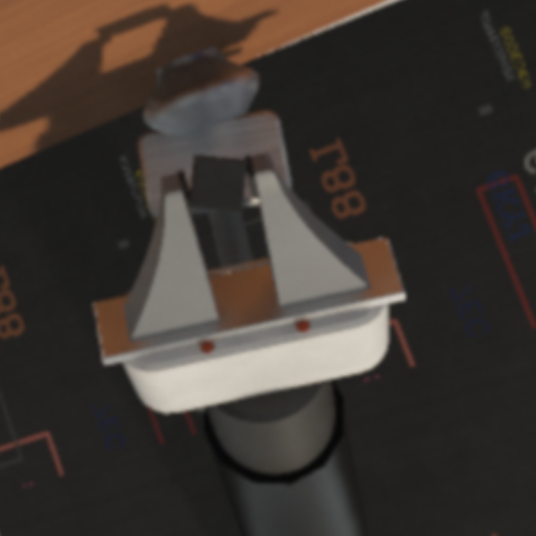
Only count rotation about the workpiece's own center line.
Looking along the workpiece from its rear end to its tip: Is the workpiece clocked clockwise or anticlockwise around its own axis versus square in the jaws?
Anticlockwise
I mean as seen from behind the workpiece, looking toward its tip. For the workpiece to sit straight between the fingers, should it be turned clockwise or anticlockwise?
Clockwise
